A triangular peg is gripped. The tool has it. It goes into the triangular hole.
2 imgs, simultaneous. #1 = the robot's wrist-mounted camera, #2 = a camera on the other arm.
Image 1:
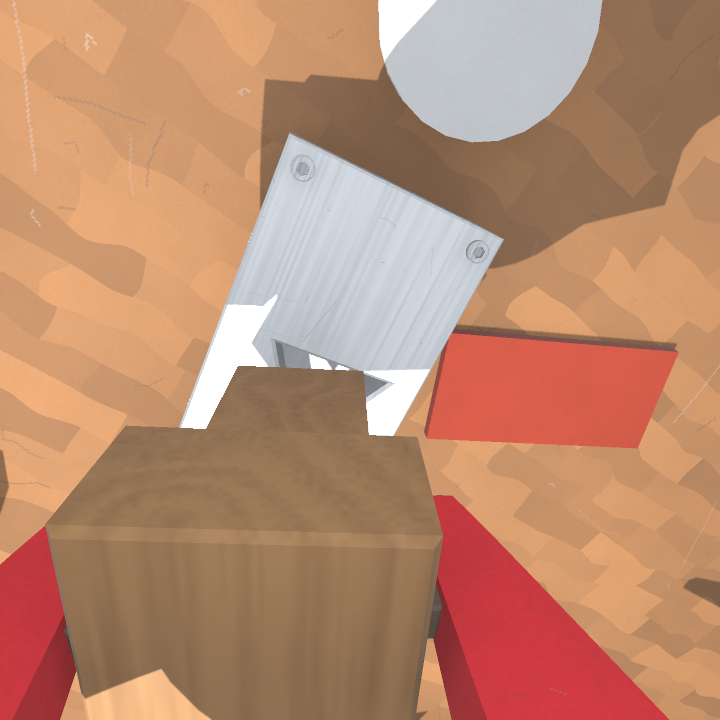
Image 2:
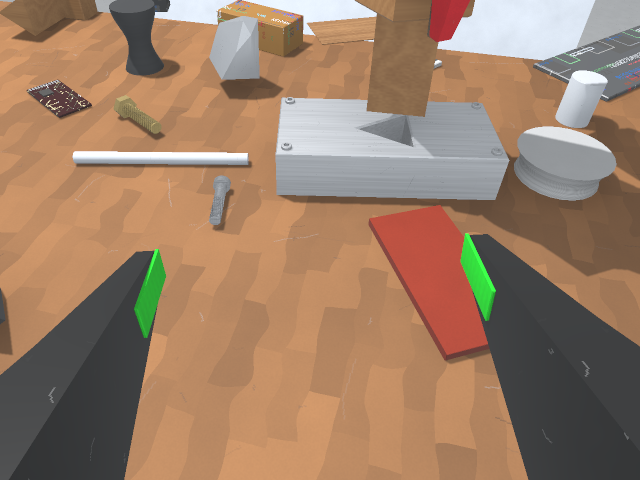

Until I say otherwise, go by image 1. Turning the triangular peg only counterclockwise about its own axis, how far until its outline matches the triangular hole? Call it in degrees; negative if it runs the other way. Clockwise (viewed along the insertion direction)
-21.4
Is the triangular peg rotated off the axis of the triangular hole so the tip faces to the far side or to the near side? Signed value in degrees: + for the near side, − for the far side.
-3.2
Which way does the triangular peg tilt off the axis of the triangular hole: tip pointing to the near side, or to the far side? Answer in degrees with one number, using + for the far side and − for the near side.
+3.2
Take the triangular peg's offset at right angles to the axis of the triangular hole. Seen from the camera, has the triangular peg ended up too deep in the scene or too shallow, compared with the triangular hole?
Too shallow
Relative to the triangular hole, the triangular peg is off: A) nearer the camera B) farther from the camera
A
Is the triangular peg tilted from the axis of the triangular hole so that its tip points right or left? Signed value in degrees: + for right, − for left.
+5.3
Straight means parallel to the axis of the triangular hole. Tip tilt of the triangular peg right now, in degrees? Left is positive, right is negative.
-5.3°
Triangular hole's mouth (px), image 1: [319, 393]
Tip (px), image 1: [300, 400]
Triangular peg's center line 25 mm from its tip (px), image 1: [290, 453]
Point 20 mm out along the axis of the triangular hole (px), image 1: [323, 433]
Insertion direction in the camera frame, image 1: [-0.12, -0.42, 0.90]
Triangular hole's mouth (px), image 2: [392, 128]
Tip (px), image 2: [395, 107]
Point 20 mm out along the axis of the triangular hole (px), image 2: [397, 96]
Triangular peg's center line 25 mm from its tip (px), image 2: [402, 62]
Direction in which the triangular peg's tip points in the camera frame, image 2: [-0.03, 0.80, 0.61]
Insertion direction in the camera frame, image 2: [-0.02, 0.73, 0.69]
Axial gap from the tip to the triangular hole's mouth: 9.8 mm
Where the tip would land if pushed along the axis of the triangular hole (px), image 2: [393, 122]
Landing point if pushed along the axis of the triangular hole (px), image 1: [299, 383]
